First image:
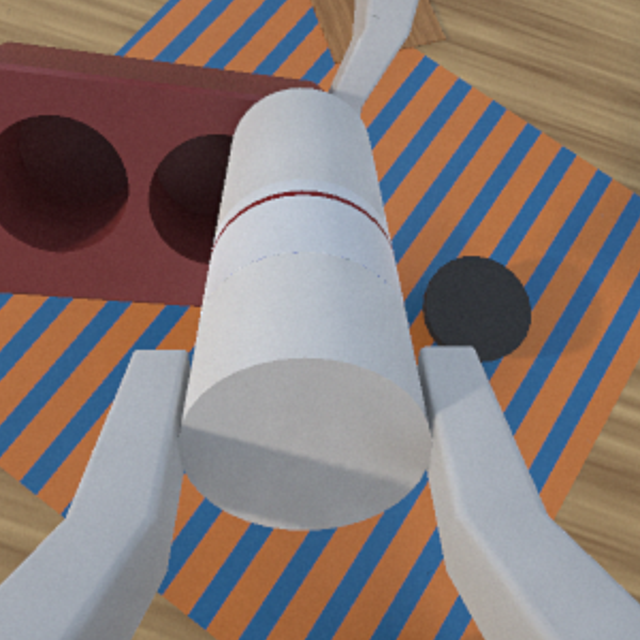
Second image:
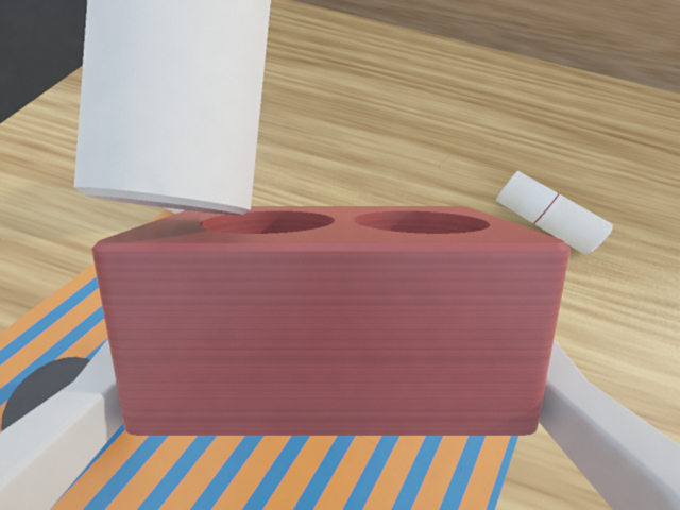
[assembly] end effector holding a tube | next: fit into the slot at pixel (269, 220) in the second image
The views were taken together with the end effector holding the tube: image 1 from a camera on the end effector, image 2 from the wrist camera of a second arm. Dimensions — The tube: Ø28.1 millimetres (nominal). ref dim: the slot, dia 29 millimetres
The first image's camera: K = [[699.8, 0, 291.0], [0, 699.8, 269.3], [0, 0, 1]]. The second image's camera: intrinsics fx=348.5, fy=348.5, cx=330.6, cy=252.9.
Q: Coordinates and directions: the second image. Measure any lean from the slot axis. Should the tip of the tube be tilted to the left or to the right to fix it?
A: The tip should be tilted to the right.

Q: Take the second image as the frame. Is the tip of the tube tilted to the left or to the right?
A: The tip is tilted to the left.

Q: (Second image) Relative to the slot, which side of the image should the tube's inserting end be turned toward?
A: Right

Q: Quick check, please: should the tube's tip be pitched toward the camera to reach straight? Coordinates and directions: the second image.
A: No

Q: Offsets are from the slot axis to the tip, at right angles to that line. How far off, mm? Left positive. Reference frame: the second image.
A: 18.6 mm

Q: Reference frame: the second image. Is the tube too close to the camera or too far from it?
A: Too close

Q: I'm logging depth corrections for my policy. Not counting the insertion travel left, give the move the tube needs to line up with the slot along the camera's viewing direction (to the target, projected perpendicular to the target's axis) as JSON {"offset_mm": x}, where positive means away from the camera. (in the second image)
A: {"offset_mm": 8.3}
